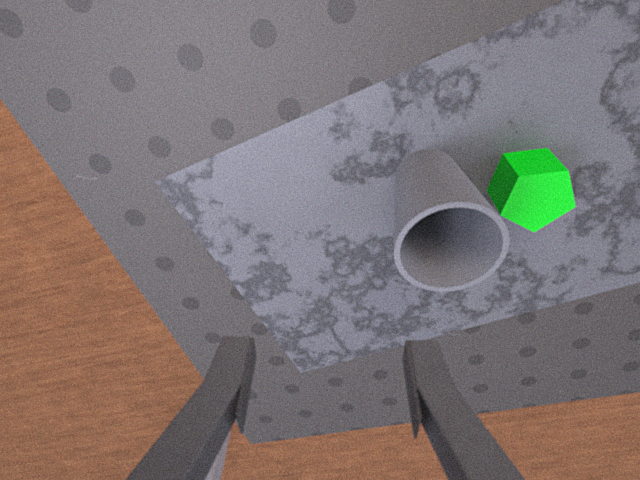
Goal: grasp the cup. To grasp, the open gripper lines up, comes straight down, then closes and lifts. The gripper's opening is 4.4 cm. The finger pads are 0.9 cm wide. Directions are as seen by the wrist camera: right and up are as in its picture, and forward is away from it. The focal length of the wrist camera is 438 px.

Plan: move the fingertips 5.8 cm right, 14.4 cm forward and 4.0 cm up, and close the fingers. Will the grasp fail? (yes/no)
no

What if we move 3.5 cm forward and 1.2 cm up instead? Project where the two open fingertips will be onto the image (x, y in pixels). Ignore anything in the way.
[269, 292] and [385, 294]

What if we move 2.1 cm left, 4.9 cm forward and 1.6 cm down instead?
[222, 356] and [330, 359]

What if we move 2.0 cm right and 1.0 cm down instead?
[323, 379] and [471, 382]

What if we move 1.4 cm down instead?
[255, 395] and [403, 398]

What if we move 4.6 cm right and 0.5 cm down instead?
[408, 364] and [557, 368]

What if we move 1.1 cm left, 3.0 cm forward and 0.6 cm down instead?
[238, 343] and [358, 346]

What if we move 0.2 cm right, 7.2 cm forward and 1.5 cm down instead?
[283, 341] and [379, 343]
